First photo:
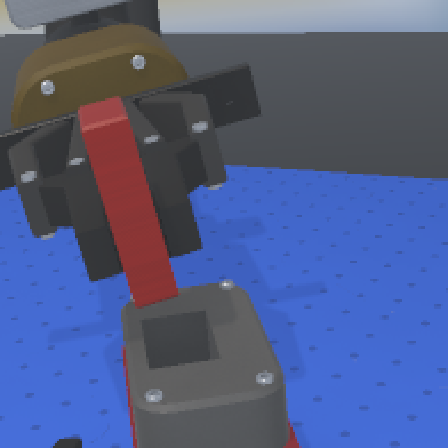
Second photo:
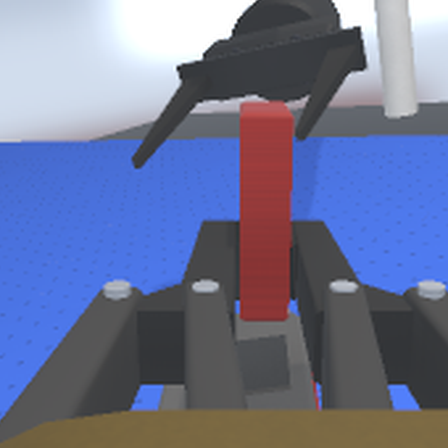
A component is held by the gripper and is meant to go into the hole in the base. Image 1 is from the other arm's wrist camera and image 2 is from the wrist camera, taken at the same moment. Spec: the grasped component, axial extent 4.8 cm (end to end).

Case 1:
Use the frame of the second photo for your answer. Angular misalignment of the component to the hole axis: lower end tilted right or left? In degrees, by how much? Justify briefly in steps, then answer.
Lower end at [262, 303]
30 mm back along its center line: [264, 185]
If it were straight, that would be at [244, 187]
The difference has a component of 19.5 px right
At about 4.24 px/mm, that's 19.5 / 4.24 = 4.6 mm
Its tail end leans asin(4.6 / 30) = 9° that way, so its lower end points left
So: left, 9°

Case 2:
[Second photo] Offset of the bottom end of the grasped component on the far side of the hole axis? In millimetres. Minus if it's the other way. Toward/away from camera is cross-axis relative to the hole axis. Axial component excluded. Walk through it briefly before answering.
The second photo: lower end at [262, 303], hole at [252, 364]
The first photo: lower end at [153, 286], hole at [178, 338]
Let g be the gap along the axis, d the offset away from the second photo's camera, and s the offset to the right in the second photo
s ≈ 5.0 mm
In the second photo it looks 14.3 mm out along the axis: 0.89 g + 0.46 d - 0.01 s = 14.3
In the first photo it looks 14.1 mm out along the axis: 0.9 g - 0.44 d - 0.05 s = 14.1
Solving: g = 16.0 mm, d = 0.2 mm
So: +0.2
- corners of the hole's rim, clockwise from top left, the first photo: [140, 319], [205, 310], [221, 358], [148, 369]
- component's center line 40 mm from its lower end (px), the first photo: [110, 143]
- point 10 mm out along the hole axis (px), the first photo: [174, 303]
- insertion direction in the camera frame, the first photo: [0.09, 0.95, 0.30]
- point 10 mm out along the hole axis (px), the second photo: [246, 329]
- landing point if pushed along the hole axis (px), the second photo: [271, 361]
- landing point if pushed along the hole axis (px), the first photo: [160, 341]
